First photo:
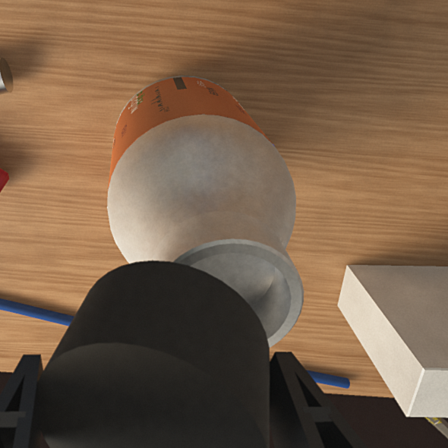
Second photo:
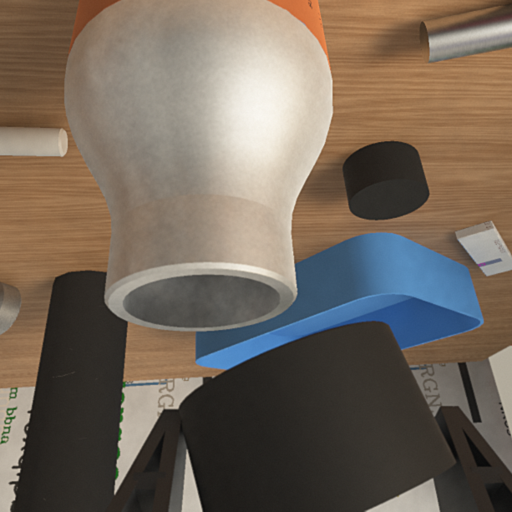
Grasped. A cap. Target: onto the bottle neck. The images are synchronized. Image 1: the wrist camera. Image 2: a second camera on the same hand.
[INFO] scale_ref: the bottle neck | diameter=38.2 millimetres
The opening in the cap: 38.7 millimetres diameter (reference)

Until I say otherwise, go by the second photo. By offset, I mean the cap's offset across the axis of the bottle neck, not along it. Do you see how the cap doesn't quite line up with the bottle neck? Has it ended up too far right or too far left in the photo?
It's ended up too far right.

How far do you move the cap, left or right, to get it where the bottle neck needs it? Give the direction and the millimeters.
15.9 mm left

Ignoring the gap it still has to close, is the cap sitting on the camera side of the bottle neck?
No

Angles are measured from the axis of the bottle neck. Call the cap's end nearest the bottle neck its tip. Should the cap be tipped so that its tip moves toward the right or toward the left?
Its tip should move toward the right.

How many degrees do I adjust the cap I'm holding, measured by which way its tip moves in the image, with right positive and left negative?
16°
